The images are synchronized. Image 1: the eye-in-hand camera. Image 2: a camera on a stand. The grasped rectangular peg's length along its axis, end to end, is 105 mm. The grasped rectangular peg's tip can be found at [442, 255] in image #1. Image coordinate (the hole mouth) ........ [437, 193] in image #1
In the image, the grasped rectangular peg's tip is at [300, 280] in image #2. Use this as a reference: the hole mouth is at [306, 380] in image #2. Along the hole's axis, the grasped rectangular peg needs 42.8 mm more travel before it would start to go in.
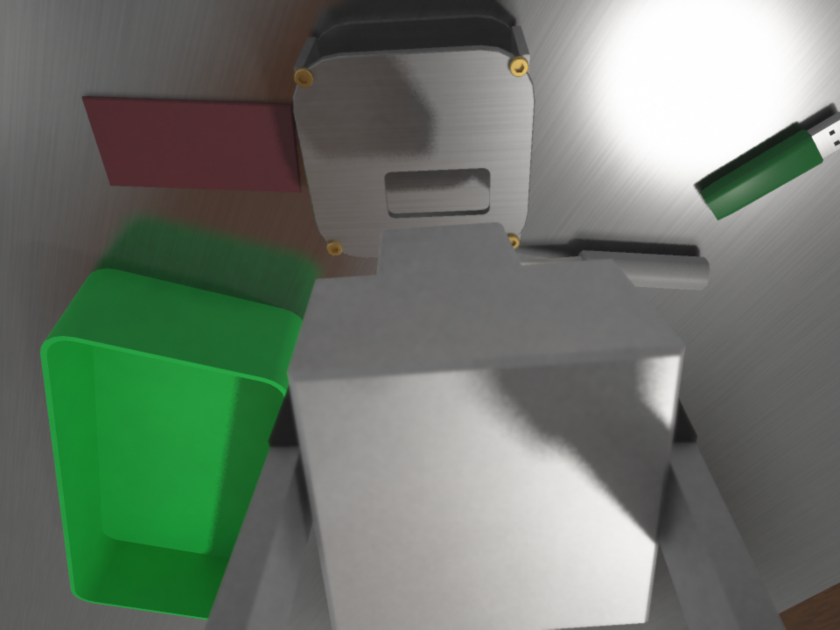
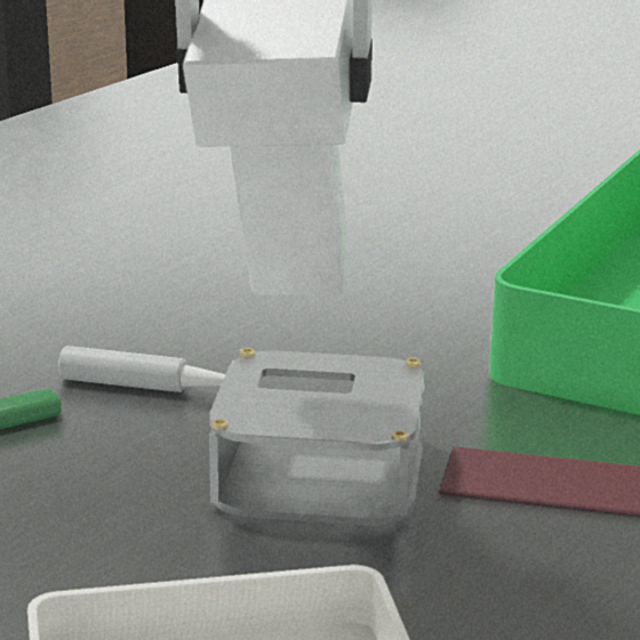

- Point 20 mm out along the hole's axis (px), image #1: [437, 226]
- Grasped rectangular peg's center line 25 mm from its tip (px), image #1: [449, 289]
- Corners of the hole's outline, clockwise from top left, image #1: [383, 172], [490, 167], [489, 214], [388, 218]
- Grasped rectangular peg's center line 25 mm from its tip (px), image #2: [294, 223]
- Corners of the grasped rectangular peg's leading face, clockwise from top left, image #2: [256, 265], [351, 265], [346, 294], [249, 295]
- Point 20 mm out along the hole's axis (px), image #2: [306, 332]
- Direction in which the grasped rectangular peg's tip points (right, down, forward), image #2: [0.10, 0.74, 0.66]
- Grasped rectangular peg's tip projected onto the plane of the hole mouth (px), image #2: [300, 385]
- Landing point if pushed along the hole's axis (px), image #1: [442, 181]

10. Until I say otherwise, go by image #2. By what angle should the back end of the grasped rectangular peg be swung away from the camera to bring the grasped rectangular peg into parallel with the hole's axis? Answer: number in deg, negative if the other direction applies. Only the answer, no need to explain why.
+15

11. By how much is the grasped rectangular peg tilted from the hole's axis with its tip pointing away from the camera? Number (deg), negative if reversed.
+15

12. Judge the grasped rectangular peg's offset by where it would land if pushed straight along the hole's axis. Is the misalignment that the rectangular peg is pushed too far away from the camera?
No

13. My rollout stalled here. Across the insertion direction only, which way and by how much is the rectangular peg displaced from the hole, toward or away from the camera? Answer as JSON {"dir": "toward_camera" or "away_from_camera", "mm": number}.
{"dir": "toward_camera", "mm": 4.6}

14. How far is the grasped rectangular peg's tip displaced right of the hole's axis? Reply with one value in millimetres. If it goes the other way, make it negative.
-2.3

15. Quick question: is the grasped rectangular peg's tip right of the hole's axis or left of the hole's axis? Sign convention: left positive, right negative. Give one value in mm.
+2.3

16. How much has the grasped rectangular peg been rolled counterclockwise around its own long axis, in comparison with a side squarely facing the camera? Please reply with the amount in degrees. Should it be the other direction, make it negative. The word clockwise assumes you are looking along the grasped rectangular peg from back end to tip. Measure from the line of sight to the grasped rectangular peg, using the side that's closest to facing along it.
-11
